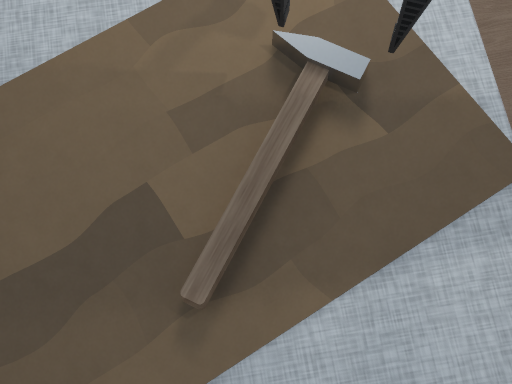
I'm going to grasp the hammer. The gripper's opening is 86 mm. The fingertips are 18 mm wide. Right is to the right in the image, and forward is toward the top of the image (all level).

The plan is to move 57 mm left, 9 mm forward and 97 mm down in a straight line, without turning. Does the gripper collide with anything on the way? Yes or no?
Yes
